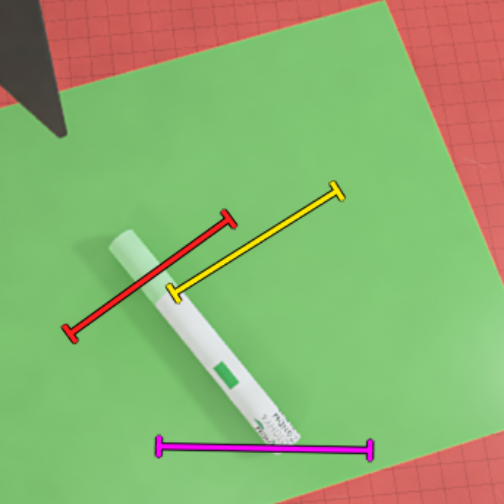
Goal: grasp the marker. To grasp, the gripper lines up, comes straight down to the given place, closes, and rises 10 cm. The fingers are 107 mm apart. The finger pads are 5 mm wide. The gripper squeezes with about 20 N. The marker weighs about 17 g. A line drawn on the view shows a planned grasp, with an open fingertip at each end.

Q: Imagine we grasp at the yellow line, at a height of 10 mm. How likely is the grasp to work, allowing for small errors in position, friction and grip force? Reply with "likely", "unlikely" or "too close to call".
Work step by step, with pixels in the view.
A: Open fingertips: [173, 293] and [337, 190]
Way in: a finger hits the marker at [171, 295].
Answer: unlikely
